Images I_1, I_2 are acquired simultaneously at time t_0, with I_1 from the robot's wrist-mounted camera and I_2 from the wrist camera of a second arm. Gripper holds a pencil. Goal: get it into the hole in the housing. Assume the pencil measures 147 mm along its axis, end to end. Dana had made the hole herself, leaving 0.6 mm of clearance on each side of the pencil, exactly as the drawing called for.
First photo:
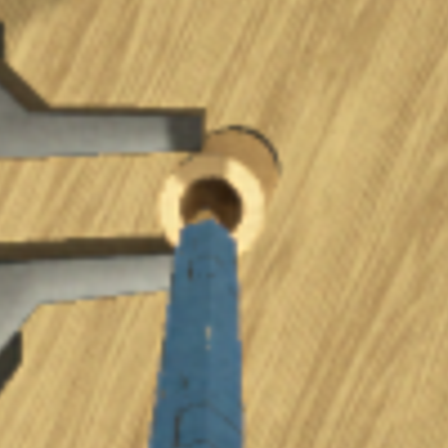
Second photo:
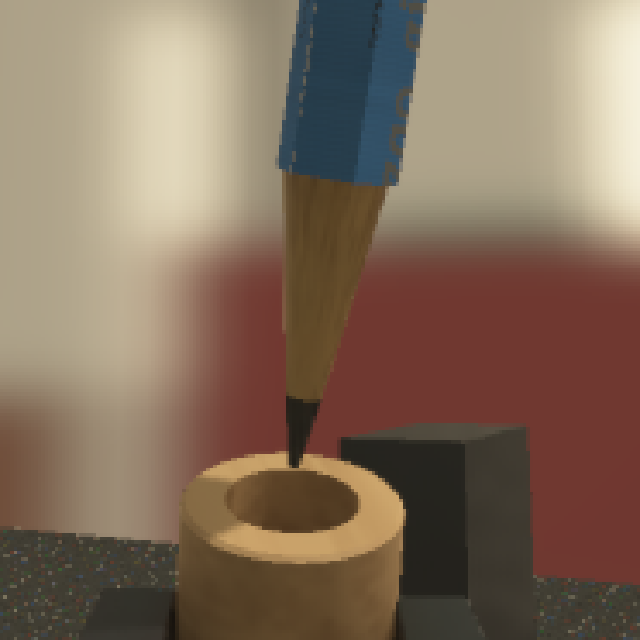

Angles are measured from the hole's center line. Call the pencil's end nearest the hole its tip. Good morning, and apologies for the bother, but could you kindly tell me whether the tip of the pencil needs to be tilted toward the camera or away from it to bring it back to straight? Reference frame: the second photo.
Away
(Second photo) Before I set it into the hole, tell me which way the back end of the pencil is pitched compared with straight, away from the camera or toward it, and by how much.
Away from the camera by 5°
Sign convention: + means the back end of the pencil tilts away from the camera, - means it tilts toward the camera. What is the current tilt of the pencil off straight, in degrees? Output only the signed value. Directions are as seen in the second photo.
+5
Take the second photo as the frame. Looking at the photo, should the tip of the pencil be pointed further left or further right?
It should be pointed further right.
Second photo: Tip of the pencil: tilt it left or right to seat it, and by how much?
Right by 5°
